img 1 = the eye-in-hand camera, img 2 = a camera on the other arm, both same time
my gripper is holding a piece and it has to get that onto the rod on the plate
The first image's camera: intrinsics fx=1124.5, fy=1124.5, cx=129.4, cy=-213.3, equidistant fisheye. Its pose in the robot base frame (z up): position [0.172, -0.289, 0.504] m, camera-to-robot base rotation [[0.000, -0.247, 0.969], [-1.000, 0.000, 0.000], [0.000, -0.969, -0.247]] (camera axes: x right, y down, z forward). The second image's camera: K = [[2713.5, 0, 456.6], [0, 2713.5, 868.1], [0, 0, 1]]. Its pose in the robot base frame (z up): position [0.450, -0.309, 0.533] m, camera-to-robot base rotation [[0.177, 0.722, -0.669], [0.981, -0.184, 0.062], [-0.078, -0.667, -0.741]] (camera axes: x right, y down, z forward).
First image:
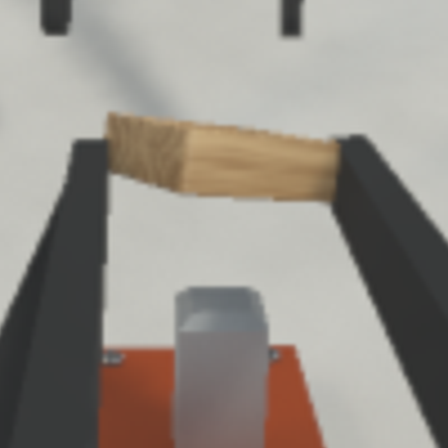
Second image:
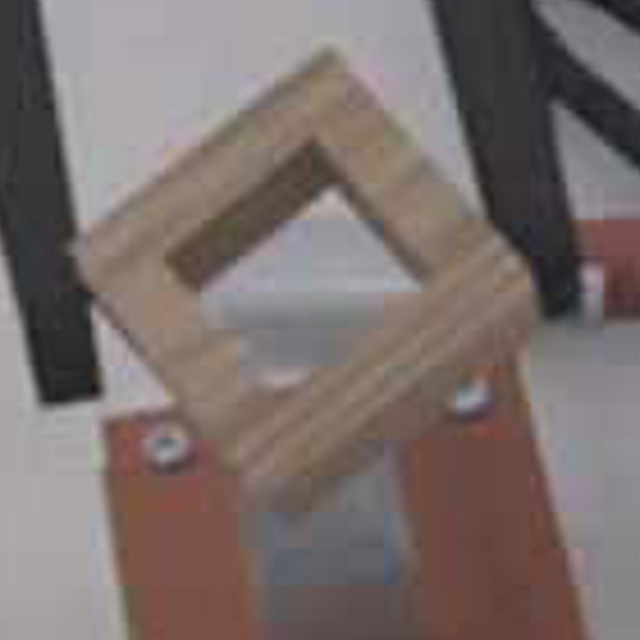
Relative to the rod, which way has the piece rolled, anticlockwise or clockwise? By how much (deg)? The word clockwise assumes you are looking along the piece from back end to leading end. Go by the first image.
anticlockwise, 26°

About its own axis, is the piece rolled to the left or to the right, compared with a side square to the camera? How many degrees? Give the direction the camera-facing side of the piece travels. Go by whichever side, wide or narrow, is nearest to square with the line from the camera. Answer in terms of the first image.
right, 32°

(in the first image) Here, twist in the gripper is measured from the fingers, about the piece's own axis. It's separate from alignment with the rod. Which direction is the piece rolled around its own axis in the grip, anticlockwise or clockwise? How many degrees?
anticlockwise, 27°

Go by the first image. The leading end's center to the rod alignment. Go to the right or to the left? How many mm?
right, 1.4 mm

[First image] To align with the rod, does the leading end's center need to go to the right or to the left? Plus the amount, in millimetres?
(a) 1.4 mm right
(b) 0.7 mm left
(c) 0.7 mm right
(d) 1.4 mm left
a

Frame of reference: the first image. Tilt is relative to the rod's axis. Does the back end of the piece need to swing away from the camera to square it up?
No

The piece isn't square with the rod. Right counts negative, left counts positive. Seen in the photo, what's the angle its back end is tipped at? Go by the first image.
-7°

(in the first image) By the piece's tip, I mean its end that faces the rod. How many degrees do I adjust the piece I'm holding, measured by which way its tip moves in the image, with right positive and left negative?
7°

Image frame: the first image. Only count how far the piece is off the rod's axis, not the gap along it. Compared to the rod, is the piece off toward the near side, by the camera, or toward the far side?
Toward the near side, 2.8 mm.
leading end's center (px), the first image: (213, 187)
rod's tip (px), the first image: (221, 299)
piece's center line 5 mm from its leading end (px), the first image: (218, 149)
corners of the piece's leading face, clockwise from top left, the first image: (96, 168), (240, 180), (337, 203), (180, 195)
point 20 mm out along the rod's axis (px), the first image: (224, 165)
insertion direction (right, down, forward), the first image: [0.00, 1.00, 0.00]
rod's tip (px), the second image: (320, 499)
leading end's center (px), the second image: (316, 313)
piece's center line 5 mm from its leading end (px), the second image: (303, 283)
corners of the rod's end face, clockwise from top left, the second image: (258, 465), (363, 446), (382, 533), (275, 552)
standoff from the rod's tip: 17.9 mm
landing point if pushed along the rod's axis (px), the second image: (334, 467)
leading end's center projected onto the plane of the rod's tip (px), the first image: (210, 307)

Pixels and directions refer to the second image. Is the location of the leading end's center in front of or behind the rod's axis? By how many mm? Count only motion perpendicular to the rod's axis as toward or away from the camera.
behind, 2.8 mm

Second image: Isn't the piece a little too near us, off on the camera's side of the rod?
No
